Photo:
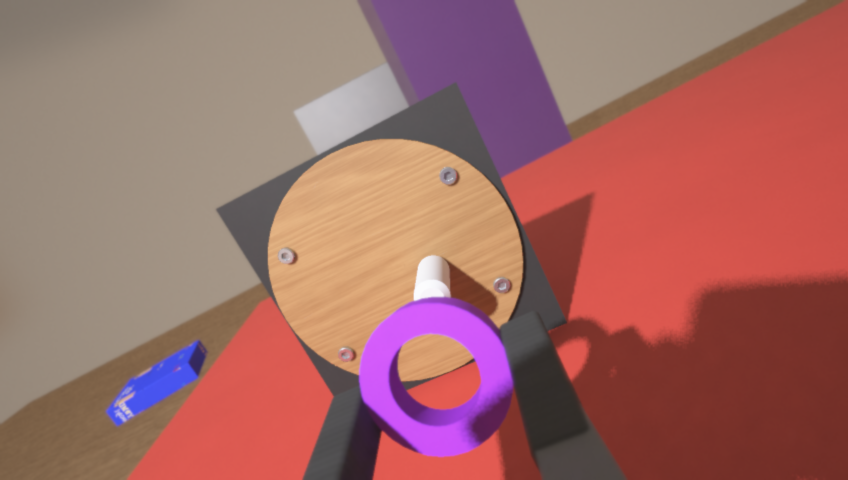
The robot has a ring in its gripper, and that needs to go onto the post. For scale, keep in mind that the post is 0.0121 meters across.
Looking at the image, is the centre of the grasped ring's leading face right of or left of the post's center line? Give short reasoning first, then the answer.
Leading end at (439, 366), post at (431, 299)
Gap along the axis ≈ 49.0 mm
Pushed straight on, it lands at (440, 285)
Its miss has a component of 8.5 px right
Scale that way ≈ 3.09 px/mm
Offset = 8.5 / 3.09 = 2.8 mm
Final answer: Right
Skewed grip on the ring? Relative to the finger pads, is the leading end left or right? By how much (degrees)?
Right, 1°
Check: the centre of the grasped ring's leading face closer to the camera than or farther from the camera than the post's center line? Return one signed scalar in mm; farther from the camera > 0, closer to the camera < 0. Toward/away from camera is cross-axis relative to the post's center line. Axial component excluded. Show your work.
Leading end at (439, 366), post at (431, 299)
Gap along the axis ≈ 49.0 mm
Pushed straight on, it lands at (440, 285)
Its miss has a component of 14.6 px closer to the camera
Scale that way ≈ 2.87 px/mm
Offset = 14.6 / 2.87 = 5.1 mm
Final answer: -5.1
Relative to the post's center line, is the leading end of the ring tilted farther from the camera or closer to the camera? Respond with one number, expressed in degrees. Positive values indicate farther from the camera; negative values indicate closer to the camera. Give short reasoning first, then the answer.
Leading end at (439, 366)
10 mm back along its center line: (432, 382)
If it were straight, that would be at (439, 393)
The difference has a component of 9.7 px closer to the camera
At about 4.37 px/mm, that's 9.7 / 4.37 = 2.2 mm
Its rear end leans asin(2.2 / 10) = 13° that way, so its leading end points farther from the camera
Final answer: +13
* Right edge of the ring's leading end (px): (512, 373)
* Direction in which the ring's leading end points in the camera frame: [0.18, -0.05, 0.98]
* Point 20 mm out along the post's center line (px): (430, 327)
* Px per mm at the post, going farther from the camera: 2.8
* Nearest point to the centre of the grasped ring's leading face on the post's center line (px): (426, 386)
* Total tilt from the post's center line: 15°
